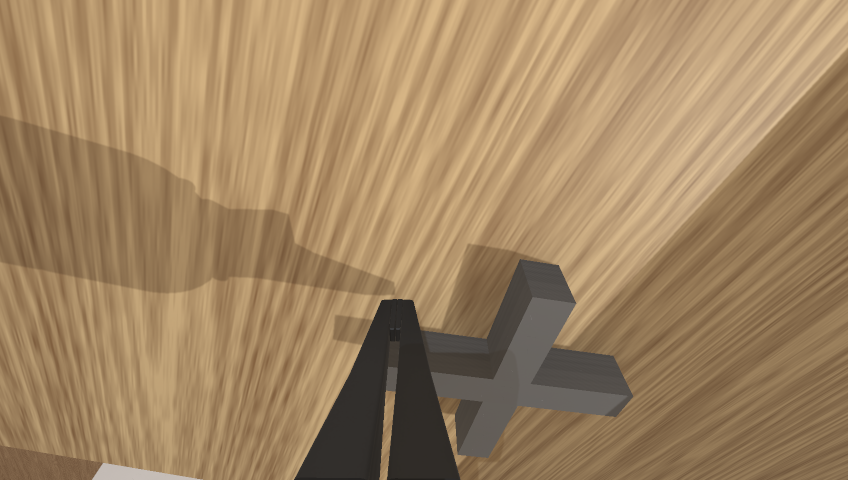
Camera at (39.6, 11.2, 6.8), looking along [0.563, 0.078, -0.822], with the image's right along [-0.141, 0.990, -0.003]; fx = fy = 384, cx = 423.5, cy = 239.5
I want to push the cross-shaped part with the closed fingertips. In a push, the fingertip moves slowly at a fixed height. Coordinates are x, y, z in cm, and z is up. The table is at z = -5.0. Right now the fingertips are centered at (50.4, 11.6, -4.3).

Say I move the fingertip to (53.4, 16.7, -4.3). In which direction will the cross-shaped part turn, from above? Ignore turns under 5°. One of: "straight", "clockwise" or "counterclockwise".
straight
